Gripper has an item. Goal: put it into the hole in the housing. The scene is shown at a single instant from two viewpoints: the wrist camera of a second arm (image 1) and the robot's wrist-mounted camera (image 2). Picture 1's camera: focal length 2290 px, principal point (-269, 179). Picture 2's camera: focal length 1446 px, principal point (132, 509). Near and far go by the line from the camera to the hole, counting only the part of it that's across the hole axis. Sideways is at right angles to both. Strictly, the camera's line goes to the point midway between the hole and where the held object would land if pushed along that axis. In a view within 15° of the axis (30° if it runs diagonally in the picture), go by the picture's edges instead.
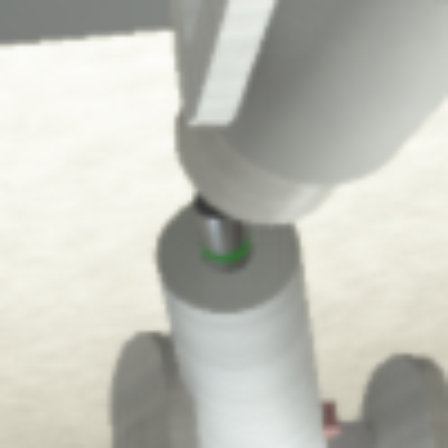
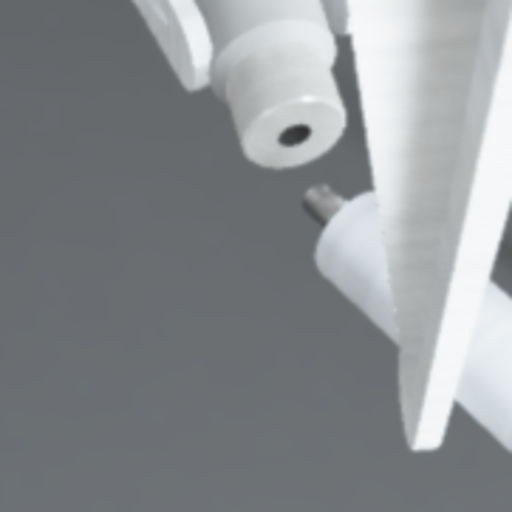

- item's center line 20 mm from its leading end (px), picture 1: (240, 326)
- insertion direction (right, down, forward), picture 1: [0.12, -0.41, -0.91]
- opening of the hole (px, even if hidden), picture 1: (256, 147)
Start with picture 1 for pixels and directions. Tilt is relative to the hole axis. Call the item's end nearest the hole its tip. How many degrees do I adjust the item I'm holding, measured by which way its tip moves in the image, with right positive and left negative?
23.7°
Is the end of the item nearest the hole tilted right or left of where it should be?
left
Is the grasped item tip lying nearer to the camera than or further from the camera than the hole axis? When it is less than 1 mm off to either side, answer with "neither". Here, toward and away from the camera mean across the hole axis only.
neither
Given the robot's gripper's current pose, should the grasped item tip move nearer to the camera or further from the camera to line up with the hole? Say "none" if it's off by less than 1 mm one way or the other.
none
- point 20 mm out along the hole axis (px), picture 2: (338, 272)
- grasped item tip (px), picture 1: (218, 198)
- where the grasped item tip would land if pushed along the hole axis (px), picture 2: (295, 135)
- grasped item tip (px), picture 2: (315, 197)
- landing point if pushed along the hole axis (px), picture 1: (256, 148)
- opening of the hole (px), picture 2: (294, 135)
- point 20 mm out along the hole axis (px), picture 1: (177, 249)
